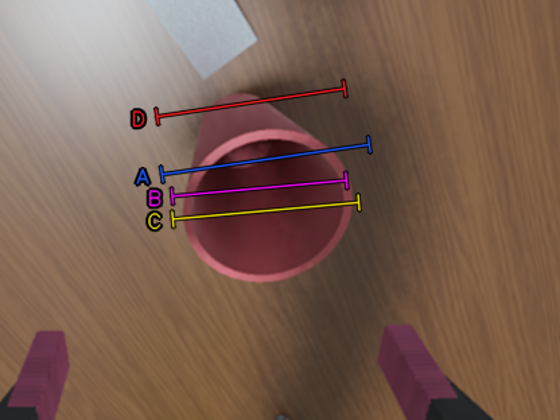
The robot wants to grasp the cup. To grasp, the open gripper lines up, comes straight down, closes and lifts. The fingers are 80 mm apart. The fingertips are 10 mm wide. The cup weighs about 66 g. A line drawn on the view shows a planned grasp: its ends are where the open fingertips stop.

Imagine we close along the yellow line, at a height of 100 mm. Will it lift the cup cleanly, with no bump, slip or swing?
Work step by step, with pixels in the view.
Open fingertips: (172, 219) and (358, 202)
Way in: clear.
The fingers overlap it by 7 mm from their tips.
Width at the pads: 69 mm
Once gripped, the pads press on it head-on.
Weight: about 66 g
Center of mass: (250, 164), 4 mm horizontally from the middle of where it's gripped
The pads can hold that.
Answer: Yes
